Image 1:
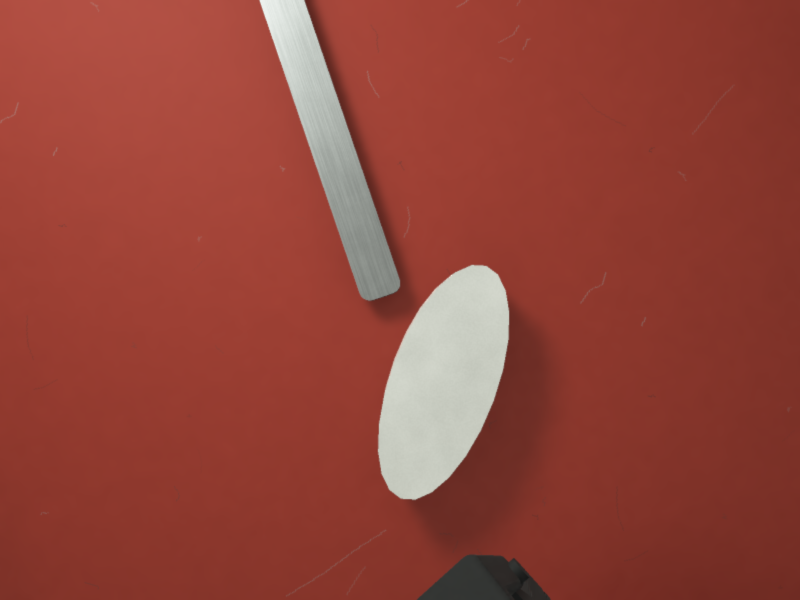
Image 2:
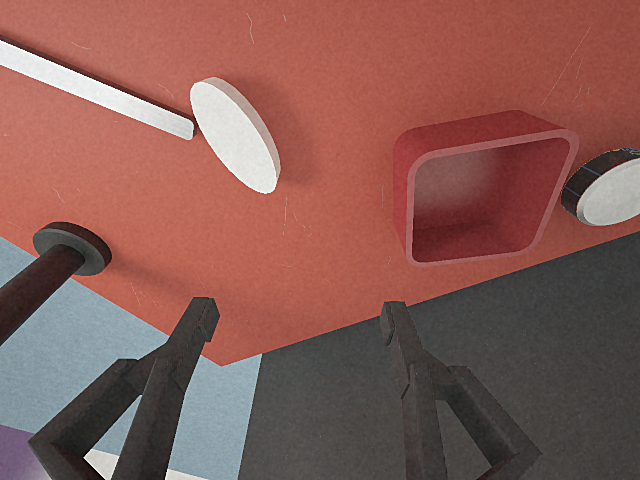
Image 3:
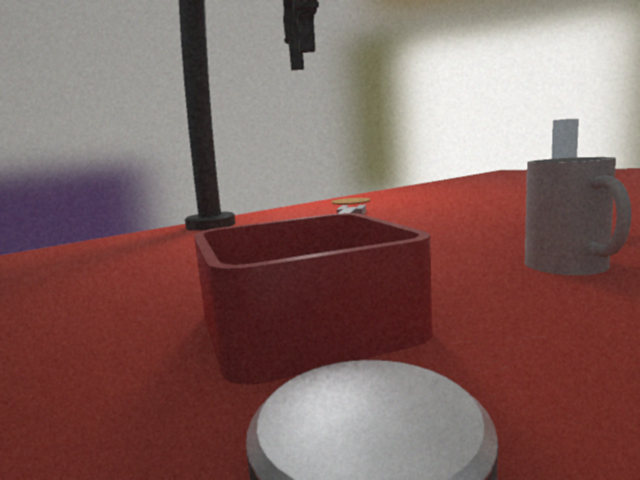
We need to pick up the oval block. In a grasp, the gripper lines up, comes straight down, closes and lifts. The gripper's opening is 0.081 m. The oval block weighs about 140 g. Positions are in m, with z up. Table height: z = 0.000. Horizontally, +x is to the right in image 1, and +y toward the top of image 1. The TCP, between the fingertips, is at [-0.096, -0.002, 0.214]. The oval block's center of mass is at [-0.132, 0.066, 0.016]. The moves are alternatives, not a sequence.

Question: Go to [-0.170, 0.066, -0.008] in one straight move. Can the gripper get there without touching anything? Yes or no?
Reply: No

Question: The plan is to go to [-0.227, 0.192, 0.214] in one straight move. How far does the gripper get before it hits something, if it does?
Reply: All the way

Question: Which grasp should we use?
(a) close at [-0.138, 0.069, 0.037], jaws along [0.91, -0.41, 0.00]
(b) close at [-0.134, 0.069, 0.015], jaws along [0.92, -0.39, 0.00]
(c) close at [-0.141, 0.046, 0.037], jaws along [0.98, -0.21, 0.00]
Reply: (b)

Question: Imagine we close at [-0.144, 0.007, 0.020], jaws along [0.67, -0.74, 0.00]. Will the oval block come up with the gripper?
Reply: No.

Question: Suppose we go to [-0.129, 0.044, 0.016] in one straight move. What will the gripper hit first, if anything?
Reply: The oval block

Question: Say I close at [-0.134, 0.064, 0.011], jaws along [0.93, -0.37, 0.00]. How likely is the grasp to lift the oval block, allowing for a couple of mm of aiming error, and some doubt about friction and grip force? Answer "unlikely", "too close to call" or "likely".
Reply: likely

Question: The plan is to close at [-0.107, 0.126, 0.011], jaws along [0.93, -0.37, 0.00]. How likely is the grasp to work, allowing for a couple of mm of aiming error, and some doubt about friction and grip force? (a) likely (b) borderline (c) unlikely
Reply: c

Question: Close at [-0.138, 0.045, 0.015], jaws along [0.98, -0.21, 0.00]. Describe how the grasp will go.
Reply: It's held firmly, and lifts cleanly.

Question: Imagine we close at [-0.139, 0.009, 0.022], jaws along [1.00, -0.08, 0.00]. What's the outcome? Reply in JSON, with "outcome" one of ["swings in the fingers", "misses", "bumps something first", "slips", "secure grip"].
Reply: {"outcome": "slips"}

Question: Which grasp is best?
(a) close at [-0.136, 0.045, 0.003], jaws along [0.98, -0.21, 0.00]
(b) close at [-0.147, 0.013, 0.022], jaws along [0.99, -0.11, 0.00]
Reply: (a)

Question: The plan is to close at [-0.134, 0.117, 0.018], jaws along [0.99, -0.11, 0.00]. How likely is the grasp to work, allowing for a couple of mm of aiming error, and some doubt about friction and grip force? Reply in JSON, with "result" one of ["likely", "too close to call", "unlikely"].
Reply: {"result": "too close to call"}

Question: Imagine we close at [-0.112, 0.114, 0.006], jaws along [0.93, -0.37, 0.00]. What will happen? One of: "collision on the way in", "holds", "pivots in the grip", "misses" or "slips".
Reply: collision on the way in
